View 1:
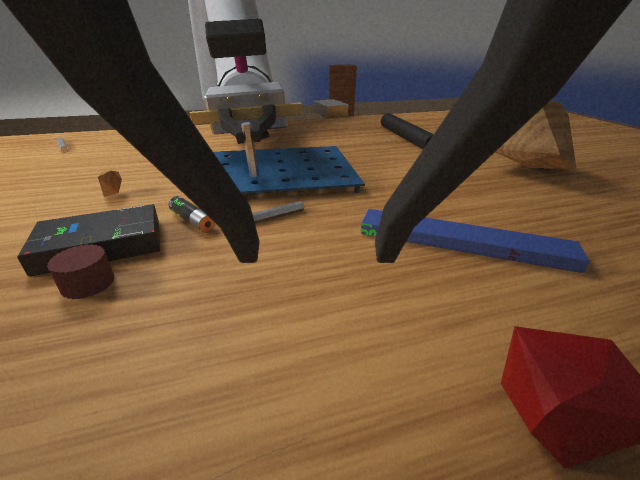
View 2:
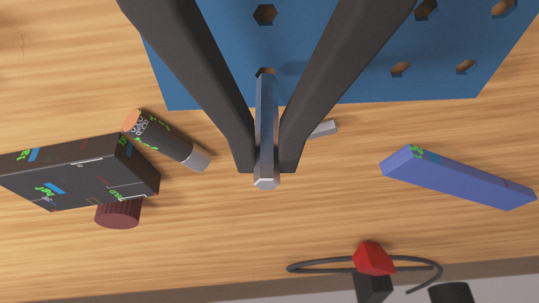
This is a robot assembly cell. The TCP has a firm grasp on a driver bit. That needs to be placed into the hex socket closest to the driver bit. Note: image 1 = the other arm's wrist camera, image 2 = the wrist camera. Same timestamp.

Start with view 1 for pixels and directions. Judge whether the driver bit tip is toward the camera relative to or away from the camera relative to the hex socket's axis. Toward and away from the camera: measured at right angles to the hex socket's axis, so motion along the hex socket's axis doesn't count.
Away
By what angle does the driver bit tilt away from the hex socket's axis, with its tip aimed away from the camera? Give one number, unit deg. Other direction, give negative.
+1
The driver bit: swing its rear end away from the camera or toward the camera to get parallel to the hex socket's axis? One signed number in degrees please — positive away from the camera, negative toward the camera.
+1
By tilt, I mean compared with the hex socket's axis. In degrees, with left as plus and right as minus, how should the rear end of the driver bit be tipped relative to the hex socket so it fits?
-3°
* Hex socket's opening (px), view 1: (255, 182)
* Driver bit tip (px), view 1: (254, 176)
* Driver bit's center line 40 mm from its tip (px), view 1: (247, 133)
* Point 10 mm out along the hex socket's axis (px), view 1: (254, 172)
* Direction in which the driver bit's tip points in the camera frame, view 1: [0.04, 0.83, 0.55]
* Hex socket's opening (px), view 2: (266, 75)
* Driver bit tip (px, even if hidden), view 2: (266, 79)
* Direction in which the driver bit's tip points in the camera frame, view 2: [0.00, -0.83, 0.56]
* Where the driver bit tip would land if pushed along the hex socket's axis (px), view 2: (266, 70)
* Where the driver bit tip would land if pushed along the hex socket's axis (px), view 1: (255, 181)
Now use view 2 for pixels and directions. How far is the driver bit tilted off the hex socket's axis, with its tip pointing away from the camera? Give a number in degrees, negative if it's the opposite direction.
-1
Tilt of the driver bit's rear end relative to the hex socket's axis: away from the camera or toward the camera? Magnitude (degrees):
Away, 1°
